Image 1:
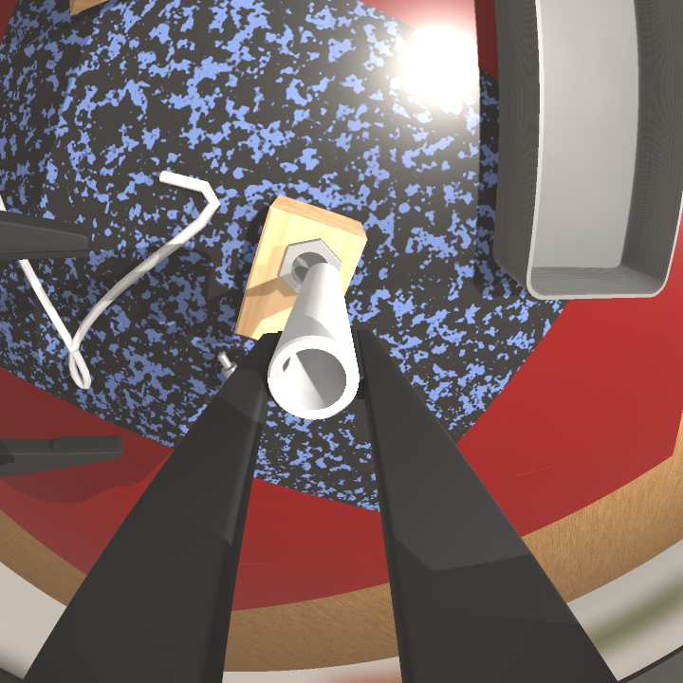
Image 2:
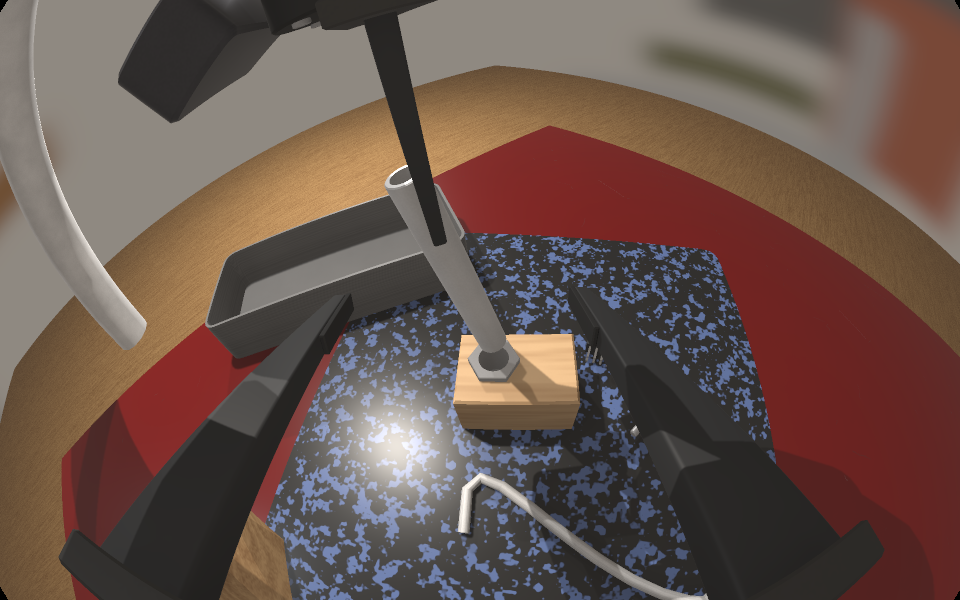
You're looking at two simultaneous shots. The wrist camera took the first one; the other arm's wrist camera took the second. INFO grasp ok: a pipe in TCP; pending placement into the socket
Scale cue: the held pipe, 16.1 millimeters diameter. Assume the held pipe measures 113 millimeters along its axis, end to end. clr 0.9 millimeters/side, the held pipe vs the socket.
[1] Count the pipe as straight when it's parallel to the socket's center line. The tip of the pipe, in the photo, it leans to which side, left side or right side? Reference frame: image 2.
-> right
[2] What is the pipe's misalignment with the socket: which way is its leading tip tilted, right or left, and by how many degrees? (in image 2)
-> Right, 12 degrees
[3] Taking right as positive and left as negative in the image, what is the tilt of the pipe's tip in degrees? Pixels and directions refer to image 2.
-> 12°
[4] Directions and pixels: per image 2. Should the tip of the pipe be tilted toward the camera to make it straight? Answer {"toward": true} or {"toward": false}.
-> {"toward": true}
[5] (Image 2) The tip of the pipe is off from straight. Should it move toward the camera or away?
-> toward
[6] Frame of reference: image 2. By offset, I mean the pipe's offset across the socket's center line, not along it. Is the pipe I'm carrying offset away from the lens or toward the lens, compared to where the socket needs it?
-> It's offset away from the lens.
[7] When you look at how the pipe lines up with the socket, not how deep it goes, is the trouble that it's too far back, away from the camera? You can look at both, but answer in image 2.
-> Yes
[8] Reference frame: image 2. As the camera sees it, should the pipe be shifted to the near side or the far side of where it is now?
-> the near side
